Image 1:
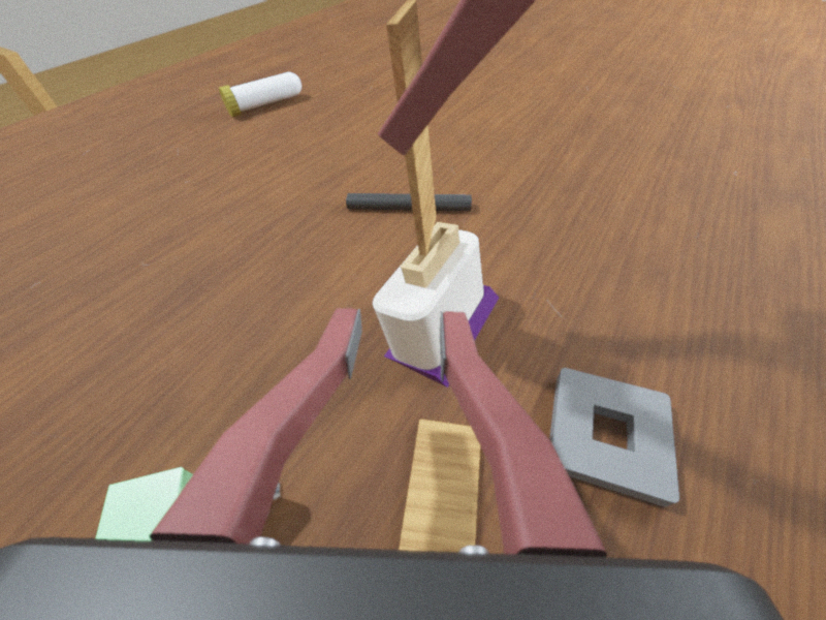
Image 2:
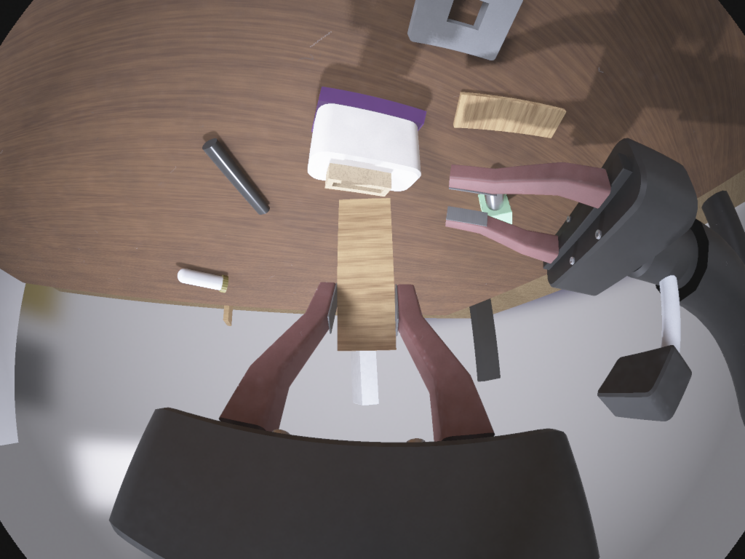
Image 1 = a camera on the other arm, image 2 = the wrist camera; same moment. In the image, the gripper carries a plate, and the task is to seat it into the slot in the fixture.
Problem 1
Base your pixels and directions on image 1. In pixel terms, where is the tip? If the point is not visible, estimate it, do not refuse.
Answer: (428, 235)

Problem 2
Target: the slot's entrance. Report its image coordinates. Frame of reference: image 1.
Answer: (430, 245)

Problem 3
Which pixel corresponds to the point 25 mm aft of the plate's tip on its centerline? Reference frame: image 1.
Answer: (422, 185)

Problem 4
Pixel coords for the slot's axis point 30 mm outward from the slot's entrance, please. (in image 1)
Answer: (418, 187)

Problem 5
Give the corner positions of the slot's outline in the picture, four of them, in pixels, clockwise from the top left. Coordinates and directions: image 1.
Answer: (440, 227), (448, 228), (419, 265), (410, 263)

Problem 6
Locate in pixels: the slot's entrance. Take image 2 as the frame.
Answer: (358, 187)

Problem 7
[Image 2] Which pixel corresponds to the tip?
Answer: (364, 199)

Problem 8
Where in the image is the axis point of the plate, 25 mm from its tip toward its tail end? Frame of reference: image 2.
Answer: (365, 241)

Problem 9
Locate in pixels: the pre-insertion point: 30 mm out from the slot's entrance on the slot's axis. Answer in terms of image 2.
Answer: (356, 237)

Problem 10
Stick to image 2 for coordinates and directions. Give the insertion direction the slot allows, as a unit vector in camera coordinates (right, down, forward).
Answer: [0.01, -0.99, 0.14]

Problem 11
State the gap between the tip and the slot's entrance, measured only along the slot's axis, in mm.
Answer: 8.3

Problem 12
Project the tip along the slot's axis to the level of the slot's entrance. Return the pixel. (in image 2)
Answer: (365, 186)

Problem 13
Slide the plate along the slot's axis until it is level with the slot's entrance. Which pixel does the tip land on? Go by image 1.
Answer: (431, 250)

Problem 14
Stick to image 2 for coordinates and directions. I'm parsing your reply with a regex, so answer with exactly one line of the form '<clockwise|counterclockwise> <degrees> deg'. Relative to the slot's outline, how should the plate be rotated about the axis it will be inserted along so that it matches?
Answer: clockwise 20.0 deg

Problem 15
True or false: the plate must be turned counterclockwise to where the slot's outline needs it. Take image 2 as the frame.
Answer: False

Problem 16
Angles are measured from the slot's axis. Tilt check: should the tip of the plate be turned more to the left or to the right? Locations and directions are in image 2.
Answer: right

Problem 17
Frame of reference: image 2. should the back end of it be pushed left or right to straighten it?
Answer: left

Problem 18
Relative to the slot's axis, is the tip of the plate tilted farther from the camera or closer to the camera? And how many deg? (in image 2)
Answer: 5.3° farther

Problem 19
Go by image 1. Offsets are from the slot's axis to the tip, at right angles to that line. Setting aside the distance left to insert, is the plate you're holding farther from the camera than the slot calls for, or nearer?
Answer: Nearer

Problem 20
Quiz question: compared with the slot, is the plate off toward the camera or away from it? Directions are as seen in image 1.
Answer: Toward it
